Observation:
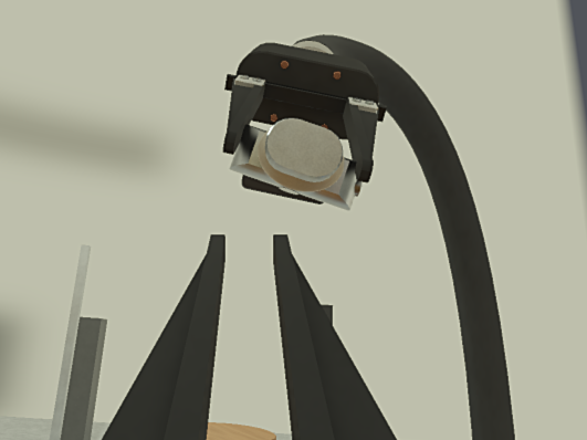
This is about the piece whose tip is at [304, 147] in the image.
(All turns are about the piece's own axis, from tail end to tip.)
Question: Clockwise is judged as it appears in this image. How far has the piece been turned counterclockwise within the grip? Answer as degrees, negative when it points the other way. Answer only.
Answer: -7
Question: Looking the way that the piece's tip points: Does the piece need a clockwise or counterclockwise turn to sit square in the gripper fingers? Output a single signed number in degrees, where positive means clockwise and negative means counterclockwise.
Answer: +7
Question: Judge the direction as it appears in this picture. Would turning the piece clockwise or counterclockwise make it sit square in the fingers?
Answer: Counterclockwise
